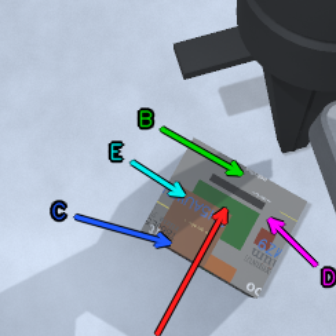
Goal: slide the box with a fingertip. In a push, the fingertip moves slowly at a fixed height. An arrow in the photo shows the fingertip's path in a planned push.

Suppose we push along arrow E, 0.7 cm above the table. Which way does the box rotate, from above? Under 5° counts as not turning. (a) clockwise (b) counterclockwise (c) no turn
c
